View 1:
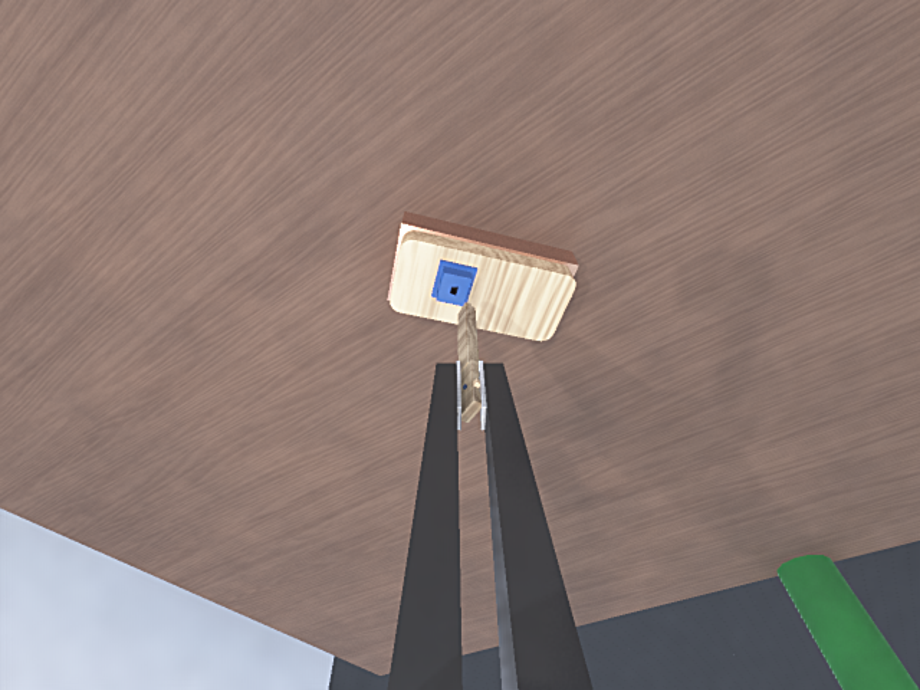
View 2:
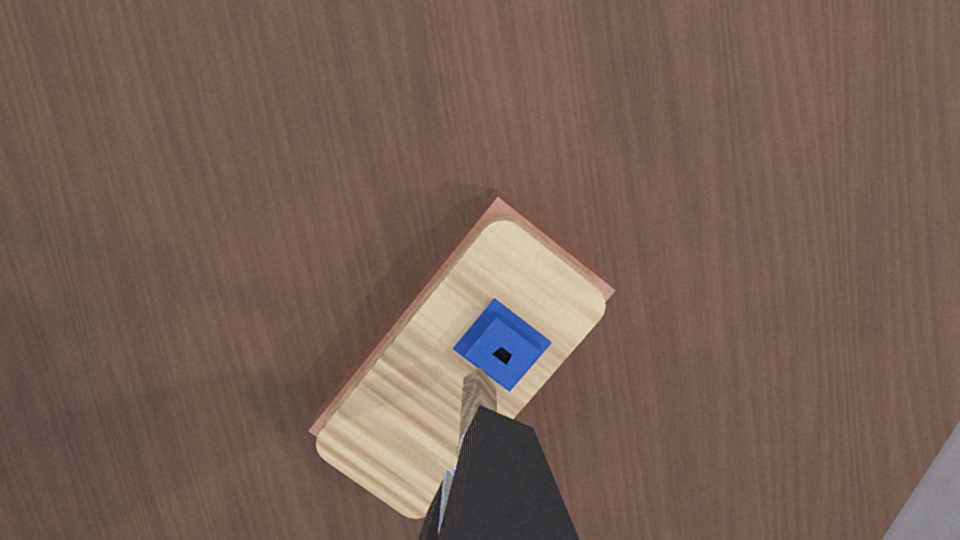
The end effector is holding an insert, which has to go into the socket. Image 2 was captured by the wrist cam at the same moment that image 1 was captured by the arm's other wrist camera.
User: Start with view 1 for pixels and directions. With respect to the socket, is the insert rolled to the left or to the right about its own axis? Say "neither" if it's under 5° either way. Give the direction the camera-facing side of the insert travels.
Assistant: right

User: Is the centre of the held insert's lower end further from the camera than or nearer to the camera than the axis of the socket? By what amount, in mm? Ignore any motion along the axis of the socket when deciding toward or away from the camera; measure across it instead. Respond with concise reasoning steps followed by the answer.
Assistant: View 1: tip at [466, 305], socket at [453, 290]
View 2: tip at [480, 375], socket at [503, 355]
Let g be the gap along the axis, d the offset away from view 1's camera, and s the offset to the right in view 1
s ≈ 4.9 mm
In view 1 it looks 6.0 mm out along the axis: 0.5 g + 0.87 d - 0.02 s = 6.0
In view 2 it looks 4.3 mm out along the axis: 0.34 g - 0.43 d + 0.83 s = 4.3
Solving: g = 5.5 mm, d = 3.8 mm
Answer: 3.8 mm further

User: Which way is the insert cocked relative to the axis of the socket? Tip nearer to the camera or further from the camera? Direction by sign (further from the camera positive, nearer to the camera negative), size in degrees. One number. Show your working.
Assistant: If it were straight, the insert would be seen about 32° from end-on
It's seen about 32° from end-on
Its back end leans 32 - 32 = 0°
Answer: 0

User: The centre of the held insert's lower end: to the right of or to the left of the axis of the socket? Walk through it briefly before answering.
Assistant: Tip at [466, 305], socket at [453, 290]
Gap along the axis ≈ 5.5 mm
Pushed straight in, it lands at [465, 298]
Its miss has a component of 11.6 px to the right
Scale that way ≈ 2.35 px/mm
Offset = 11.6 / 2.35 = 4.9 mm
Answer: right

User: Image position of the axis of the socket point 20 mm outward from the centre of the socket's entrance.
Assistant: [454, 316]

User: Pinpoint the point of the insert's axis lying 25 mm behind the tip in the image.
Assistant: [467, 340]

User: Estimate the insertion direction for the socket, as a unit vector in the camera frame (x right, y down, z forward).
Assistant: [0.00, -0.62, 0.79]

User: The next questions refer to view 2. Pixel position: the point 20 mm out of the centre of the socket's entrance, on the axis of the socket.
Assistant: [505, 387]

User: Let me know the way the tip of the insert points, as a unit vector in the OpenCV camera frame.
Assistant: [0.01, -0.23, 0.97]

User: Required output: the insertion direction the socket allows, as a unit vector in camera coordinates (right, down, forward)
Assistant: [0.00, -0.24, 0.97]

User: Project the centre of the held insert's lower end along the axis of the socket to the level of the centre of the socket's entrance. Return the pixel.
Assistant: [480, 367]
